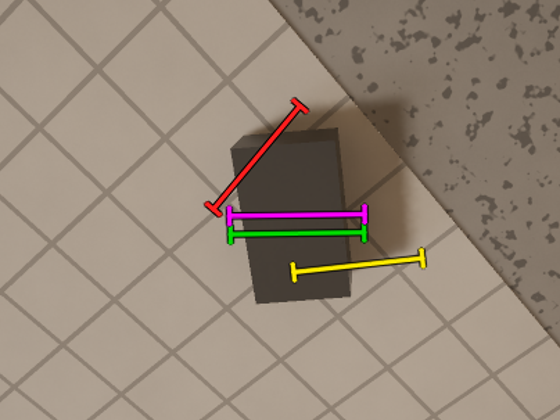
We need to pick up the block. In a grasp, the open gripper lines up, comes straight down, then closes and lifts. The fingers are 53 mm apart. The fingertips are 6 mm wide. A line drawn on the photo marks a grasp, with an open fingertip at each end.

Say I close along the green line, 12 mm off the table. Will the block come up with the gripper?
Yes.
